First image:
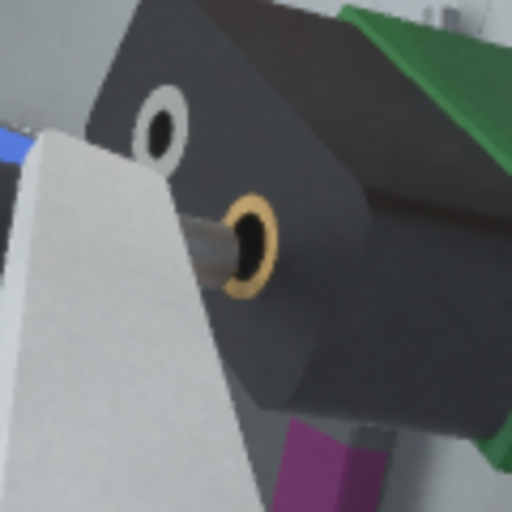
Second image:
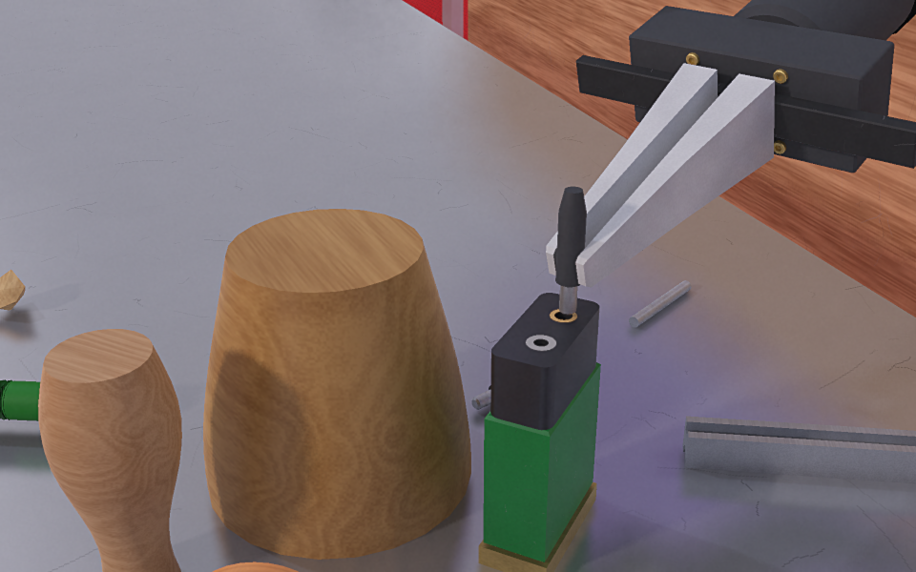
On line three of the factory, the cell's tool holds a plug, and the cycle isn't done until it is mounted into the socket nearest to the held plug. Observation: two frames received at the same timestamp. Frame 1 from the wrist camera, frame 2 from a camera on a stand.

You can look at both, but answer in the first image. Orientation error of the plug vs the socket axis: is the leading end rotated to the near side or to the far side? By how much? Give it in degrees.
0°
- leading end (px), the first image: (227, 257)
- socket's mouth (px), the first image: (246, 246)
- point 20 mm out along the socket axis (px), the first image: (43, 208)
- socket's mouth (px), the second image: (563, 315)
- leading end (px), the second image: (567, 312)
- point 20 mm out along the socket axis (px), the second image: (566, 259)
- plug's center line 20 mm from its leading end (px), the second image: (570, 254)
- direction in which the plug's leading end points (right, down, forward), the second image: [0.00, 0.89, 0.45]
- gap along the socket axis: 1.5 mm
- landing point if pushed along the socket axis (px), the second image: (567, 316)
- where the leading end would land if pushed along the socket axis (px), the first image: (241, 260)
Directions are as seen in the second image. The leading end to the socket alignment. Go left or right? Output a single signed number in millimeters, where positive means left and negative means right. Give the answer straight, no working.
+1.2
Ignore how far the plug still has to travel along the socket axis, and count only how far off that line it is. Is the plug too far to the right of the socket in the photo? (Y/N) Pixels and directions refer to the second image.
Y
